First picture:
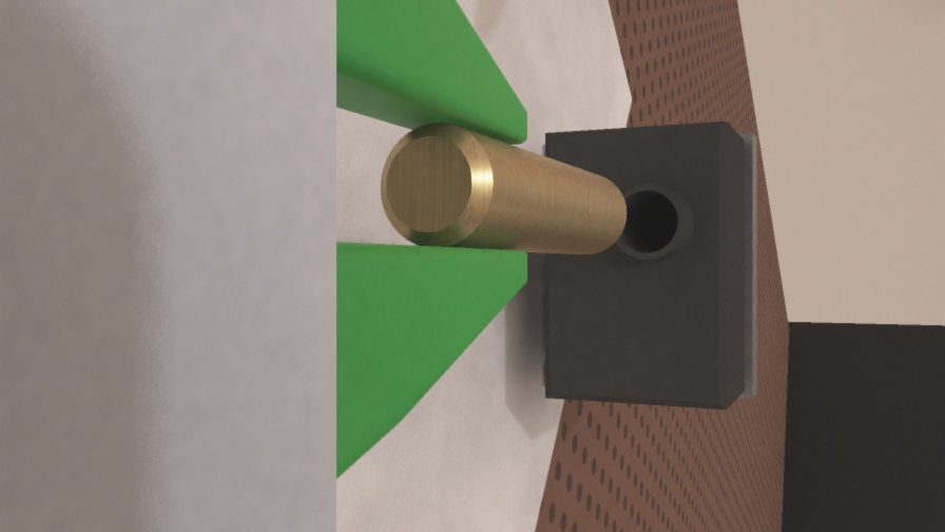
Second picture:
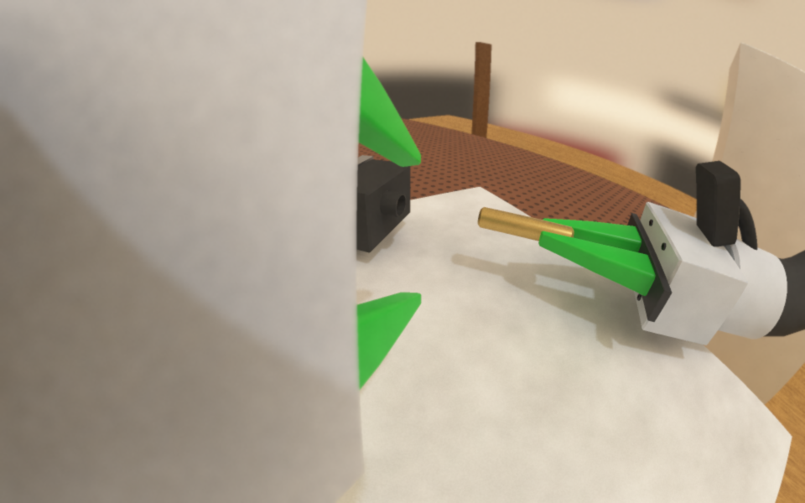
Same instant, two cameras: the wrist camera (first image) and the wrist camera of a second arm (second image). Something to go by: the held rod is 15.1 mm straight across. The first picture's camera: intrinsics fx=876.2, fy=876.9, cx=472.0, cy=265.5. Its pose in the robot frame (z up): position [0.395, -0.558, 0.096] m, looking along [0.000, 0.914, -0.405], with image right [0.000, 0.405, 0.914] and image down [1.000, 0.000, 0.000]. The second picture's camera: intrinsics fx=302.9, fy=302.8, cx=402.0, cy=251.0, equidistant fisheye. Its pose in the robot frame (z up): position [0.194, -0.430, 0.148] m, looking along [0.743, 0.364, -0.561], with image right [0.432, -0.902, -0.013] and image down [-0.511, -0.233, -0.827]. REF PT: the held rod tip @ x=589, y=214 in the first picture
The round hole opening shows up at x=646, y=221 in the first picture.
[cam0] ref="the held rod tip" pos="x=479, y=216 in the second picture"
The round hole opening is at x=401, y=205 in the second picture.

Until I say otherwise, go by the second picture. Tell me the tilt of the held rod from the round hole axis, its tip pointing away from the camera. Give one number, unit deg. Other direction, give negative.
0.0
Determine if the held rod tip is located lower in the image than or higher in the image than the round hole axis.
Higher
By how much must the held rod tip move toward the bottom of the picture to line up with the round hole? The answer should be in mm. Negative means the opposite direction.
3.4
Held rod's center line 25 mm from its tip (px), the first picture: x=546, y=206
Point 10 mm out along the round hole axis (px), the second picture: x=413, y=207
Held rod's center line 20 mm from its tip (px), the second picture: x=506, y=222
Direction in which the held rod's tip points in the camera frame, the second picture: [-0.90, -0.23, 0.36]
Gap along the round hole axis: 61.1 mm
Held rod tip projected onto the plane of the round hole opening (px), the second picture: x=402, y=201
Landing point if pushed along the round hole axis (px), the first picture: x=658, y=227
